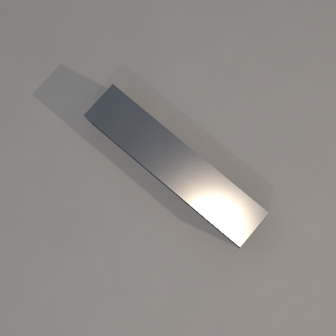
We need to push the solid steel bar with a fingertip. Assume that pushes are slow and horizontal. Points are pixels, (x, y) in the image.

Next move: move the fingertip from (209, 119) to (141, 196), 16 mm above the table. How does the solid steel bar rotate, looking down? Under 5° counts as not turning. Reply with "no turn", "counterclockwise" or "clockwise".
counterclockwise
